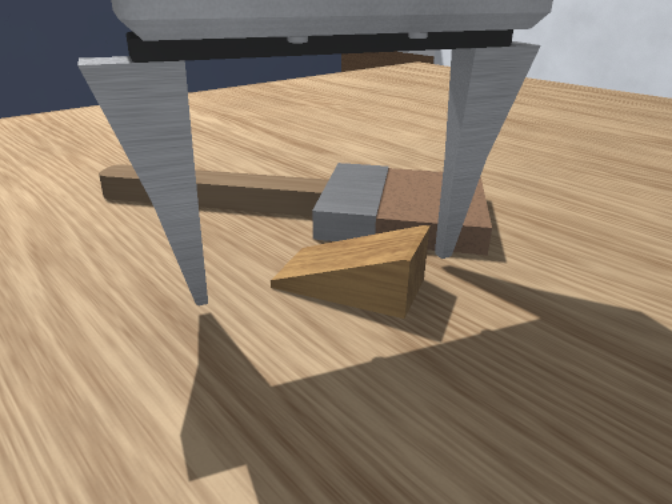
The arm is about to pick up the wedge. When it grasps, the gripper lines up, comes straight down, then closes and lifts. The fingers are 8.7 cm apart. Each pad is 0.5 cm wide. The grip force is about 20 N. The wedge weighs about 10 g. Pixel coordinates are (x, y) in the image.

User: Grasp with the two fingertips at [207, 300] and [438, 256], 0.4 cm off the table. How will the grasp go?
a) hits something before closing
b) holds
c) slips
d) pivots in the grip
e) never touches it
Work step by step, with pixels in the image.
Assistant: Way in: clear.
The fingers overlap it by 1.5 cm from their tips.
Width at the pads: 4.1 cm
Once gripped, the pads press on it about 20° from head-on.
Weight: about 10 g
Center of mass: [365, 268], 0.4 cm horizontally from the middle of where it's gripped
The pads can hold that.
Answer: b
